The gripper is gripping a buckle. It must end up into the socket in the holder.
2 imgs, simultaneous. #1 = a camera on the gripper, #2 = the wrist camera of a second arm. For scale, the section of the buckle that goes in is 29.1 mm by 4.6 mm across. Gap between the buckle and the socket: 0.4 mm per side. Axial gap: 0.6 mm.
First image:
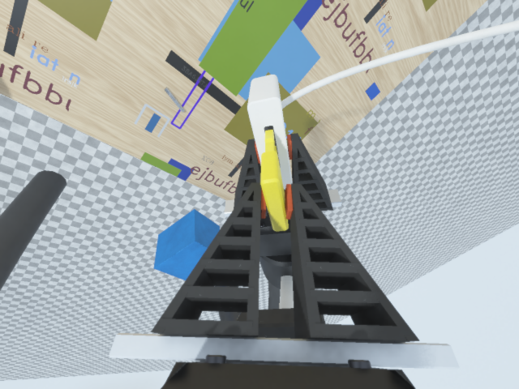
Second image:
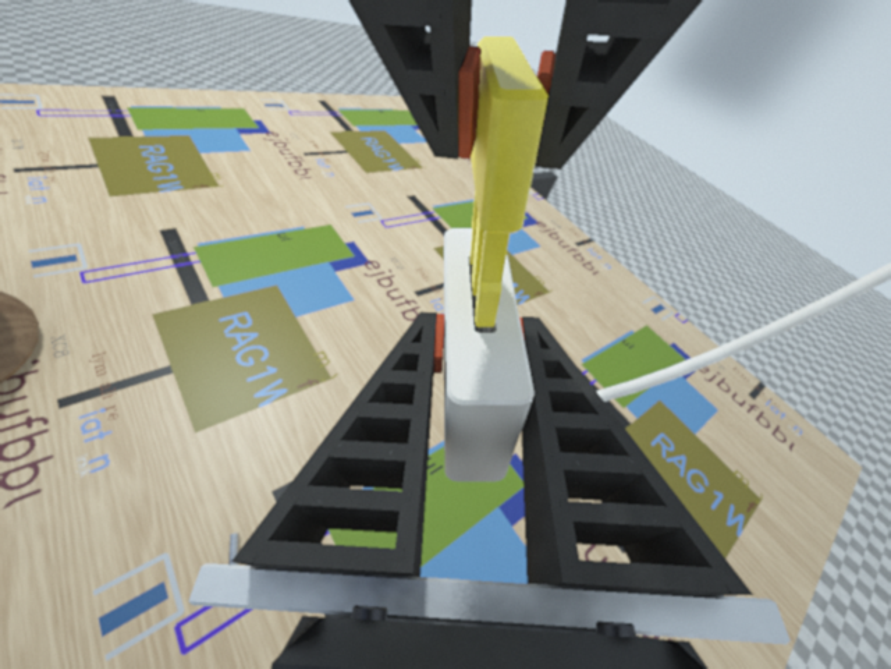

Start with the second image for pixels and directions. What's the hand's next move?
It's lined up and straight, so guide it straight in.

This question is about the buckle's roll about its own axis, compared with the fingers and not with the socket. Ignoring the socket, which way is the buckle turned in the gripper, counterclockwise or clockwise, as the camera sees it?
It's turned counterclockwise in the gripper.

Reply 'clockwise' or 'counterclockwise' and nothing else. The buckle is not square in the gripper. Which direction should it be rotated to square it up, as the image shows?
clockwise
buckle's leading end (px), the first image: [272, 150]
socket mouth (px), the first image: [272, 149]
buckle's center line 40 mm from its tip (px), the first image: [275, 195]
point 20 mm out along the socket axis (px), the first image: [273, 168]
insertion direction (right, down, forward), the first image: [0.02, -0.69, 0.73]
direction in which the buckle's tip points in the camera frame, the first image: [0.02, -0.69, 0.72]
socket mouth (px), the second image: [481, 290]
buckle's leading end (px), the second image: [481, 289]
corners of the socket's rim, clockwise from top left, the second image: [467, 255], [486, 255], [497, 332], [474, 332]
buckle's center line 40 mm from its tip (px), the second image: [500, 119]
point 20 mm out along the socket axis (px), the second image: [488, 221]
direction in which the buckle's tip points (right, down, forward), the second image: [-0.01, 0.66, 0.75]
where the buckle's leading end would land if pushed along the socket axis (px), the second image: [480, 291]
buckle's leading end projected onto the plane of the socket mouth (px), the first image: [272, 149]
